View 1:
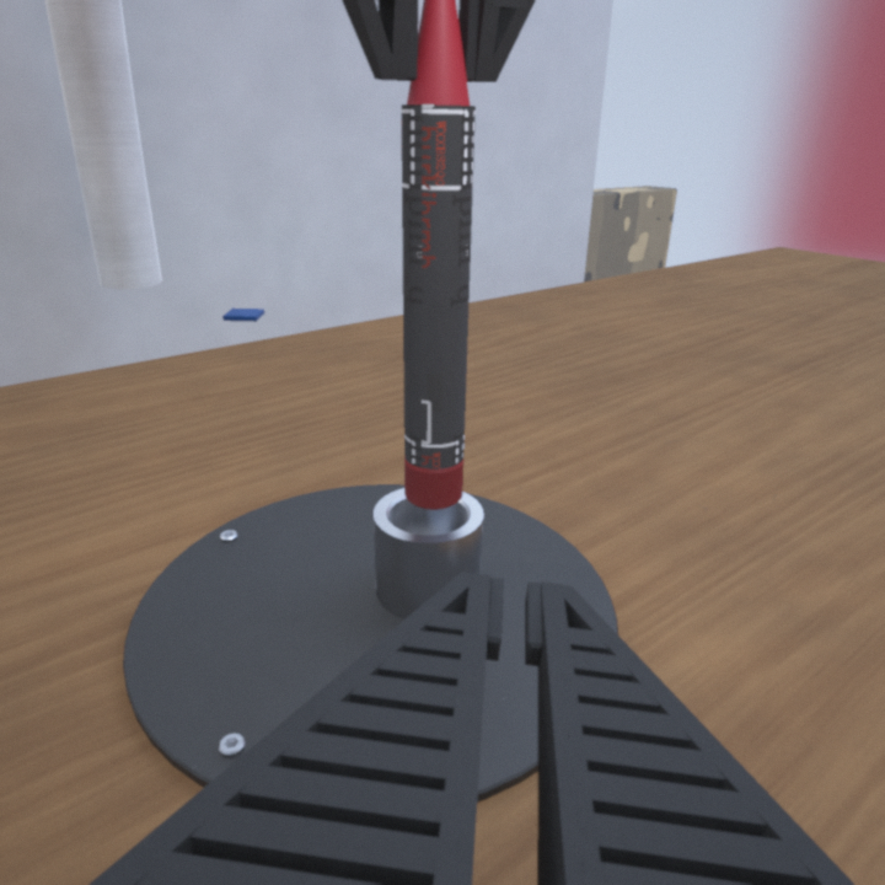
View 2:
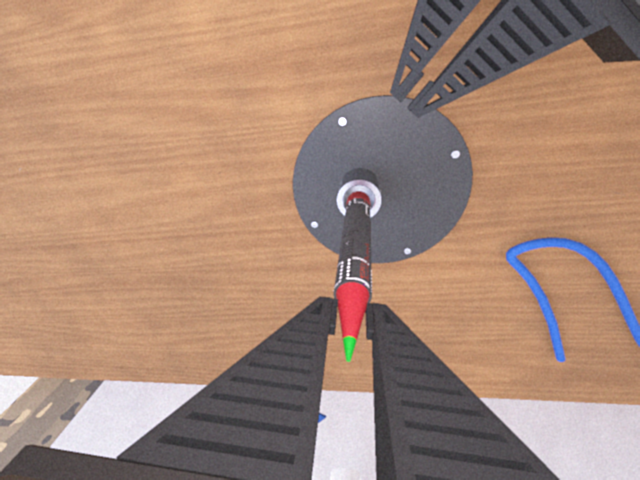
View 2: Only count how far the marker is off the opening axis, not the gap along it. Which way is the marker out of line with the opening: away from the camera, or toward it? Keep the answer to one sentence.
It is out of line toward the camera.
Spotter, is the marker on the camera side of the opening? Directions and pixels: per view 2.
Yes
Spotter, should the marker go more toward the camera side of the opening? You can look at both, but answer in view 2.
No
